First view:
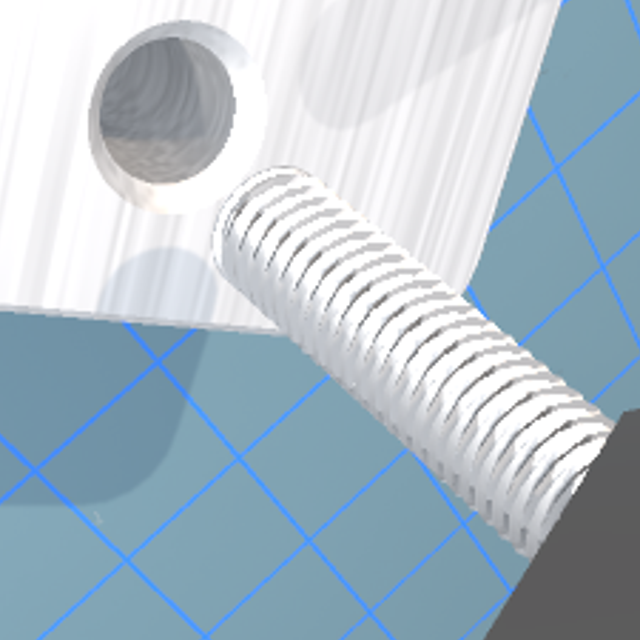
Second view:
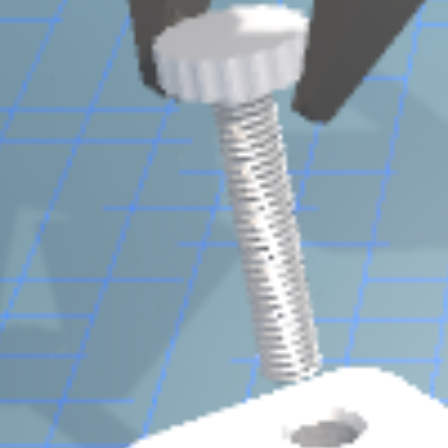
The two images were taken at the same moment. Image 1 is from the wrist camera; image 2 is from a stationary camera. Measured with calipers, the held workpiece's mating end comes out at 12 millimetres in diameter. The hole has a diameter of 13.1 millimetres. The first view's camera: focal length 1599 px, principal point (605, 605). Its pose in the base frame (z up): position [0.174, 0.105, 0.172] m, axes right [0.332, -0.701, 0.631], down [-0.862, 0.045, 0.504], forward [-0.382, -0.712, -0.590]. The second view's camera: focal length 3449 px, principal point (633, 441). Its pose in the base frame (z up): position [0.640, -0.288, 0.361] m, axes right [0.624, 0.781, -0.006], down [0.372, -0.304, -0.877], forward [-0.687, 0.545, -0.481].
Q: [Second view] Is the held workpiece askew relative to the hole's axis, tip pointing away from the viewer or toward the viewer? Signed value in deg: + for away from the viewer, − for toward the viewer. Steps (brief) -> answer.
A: Tip at (291, 369)
50 mm back along its center line: (247, 127)
If it were straight, that would be at (277, 129)
The difference has a component of 5.4 px away from the viewer
At about 2.15 px/mm, that's 5.4 / 2.15 = 2.5 mm
Its rear end leans asin(2.5 / 50) = 3° that way, so its tip points toward the viewer
=> -3
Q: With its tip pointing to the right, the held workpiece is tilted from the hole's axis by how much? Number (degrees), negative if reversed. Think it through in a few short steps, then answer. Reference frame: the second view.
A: Tip at (291, 369)
50 mm back along its center line: (247, 127)
If it were straight, that would be at (277, 129)
The difference has a component of 29.2 px to the left
At about 5.44 px/mm, that's 29.2 / 5.44 = 5.4 mm
Its rear end leans asin(5.4 / 50) = 6° that way, so its tip points to the right
=> +6
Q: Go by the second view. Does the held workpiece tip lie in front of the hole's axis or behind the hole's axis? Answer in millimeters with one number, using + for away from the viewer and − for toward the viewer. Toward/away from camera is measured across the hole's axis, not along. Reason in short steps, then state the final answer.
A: The second view: tip at (291, 369), hole at (324, 428)
The first view: tip at (269, 227), hole at (180, 120)
Let g be the gap along the axis, d the offset away from the second view's camera, and s the offset to the right in the second view
s ≈ -5.5 mm
In the second view it looks 11.5 mm out along the axis: 0.88 g + 0.47 d = 11.5
In the first view it looks 3.2 mm across the axis (down is positive): 0.98 d - 0.19 s = 3.2
Solving: g = 11.9 mm, d = 2.2 mm
=> +2.2
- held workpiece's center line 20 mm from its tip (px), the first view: (403, 344)
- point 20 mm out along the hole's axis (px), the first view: (298, 201)
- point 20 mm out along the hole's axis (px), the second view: (318, 335)
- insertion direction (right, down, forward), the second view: [0.01, 0.88, 0.48]
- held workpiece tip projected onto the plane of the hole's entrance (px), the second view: (294, 424)
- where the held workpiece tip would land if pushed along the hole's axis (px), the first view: (202, 178)
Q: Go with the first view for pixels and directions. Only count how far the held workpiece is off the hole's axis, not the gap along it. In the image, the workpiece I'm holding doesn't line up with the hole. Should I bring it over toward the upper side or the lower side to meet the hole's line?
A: upper
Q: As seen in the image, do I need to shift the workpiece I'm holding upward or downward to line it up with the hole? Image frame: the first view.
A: upward
